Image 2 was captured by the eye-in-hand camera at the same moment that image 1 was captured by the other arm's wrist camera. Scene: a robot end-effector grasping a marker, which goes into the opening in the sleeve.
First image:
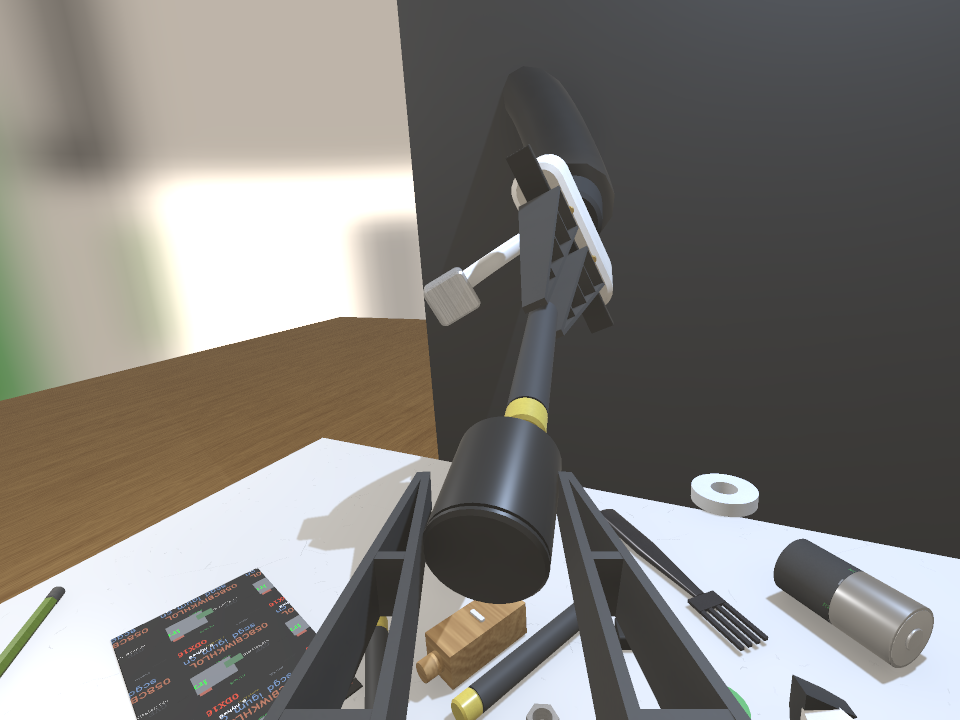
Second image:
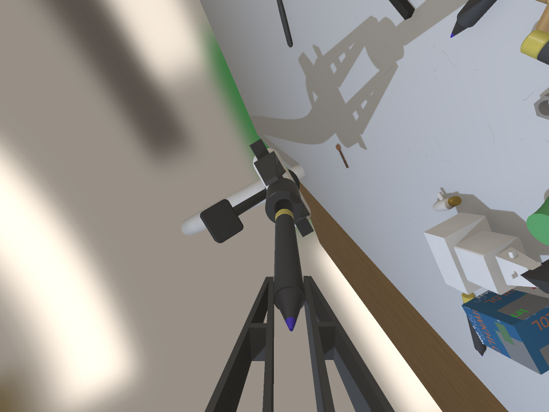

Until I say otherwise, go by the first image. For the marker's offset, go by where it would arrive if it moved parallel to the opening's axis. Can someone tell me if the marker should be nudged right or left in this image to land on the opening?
It should be nudged left.

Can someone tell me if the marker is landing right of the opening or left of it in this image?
It's landing right of it.

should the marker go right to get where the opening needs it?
no

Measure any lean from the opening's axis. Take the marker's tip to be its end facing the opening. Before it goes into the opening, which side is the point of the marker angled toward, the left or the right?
It's angled toward the right.

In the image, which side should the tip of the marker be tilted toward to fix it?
Left

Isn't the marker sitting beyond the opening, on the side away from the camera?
No

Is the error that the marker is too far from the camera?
No

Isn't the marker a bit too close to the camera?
Yes
